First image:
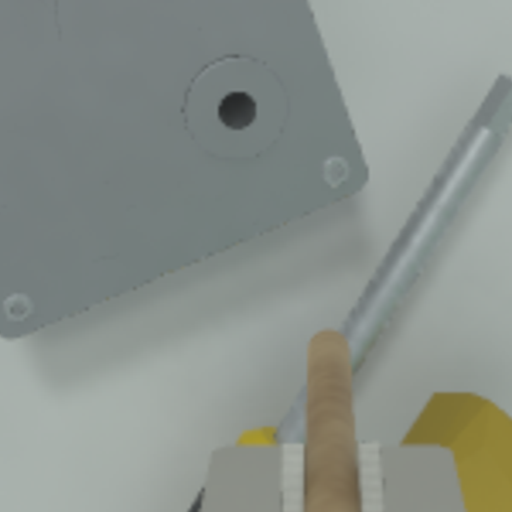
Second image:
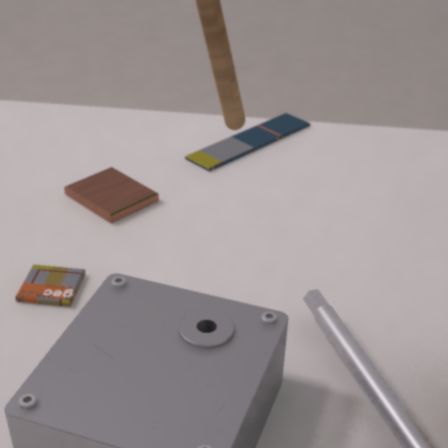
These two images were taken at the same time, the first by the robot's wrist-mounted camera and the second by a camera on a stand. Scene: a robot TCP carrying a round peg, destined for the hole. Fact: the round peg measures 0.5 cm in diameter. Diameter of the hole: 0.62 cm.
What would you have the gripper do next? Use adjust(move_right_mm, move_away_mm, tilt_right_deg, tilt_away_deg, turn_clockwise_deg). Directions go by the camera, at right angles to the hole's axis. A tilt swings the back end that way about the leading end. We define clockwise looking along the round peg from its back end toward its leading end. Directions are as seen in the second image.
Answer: adjust(-6.8, 7.7, 13, 7, 0)
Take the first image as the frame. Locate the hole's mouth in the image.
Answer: [237, 110]
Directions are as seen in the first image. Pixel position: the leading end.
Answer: [328, 344]
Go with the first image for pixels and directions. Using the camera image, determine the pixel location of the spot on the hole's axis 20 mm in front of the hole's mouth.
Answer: [262, 146]
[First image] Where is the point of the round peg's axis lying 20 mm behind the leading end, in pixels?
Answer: [329, 404]
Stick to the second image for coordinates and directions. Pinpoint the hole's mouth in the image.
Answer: [206, 326]
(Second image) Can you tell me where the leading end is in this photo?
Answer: [236, 128]
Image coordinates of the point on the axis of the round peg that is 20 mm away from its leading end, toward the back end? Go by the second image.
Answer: [219, 50]
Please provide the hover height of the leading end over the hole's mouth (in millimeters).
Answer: 69 mm
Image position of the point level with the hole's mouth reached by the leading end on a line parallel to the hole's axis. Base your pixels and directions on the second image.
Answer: [229, 343]
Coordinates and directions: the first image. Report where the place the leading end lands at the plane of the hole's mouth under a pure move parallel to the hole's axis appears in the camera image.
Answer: [228, 172]
